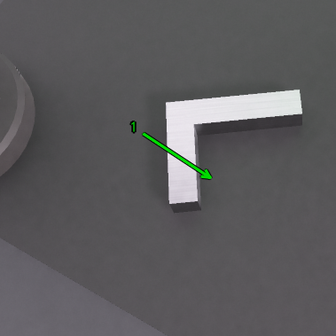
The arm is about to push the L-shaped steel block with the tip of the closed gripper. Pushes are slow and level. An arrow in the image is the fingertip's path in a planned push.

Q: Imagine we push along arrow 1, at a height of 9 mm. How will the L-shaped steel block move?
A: It slides, and turns counterclockwise by about 30° (seen from above).

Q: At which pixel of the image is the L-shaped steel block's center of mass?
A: (216, 133)

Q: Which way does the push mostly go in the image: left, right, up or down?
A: right

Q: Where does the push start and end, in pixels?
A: From (143, 134) to (209, 177)
